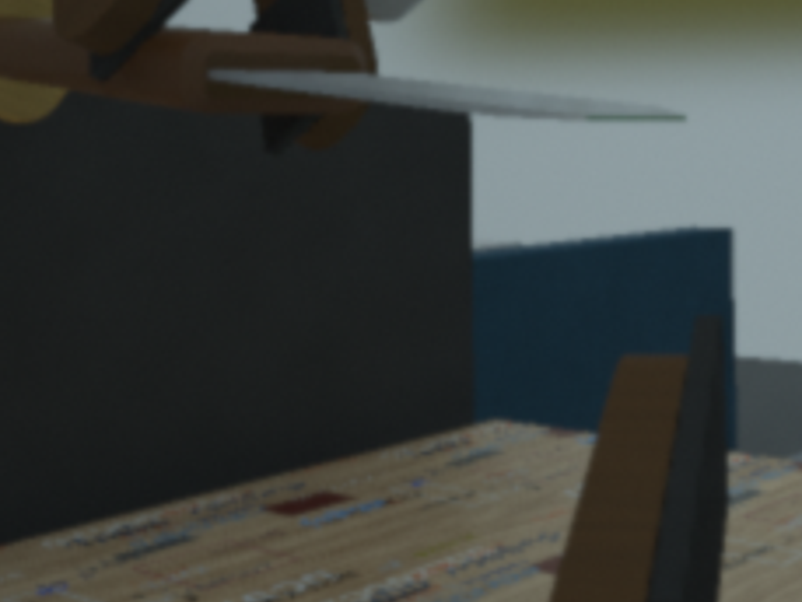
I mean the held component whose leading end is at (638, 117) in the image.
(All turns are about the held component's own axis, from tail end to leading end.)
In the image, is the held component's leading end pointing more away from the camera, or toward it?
Toward
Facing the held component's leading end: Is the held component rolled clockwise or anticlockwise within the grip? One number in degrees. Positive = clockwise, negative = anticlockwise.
-23
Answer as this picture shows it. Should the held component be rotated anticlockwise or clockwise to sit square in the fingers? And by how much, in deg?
Clockwise, 23°
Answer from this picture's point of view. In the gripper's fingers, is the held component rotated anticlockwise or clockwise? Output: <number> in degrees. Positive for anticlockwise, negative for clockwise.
23
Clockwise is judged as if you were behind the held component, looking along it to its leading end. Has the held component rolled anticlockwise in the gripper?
No
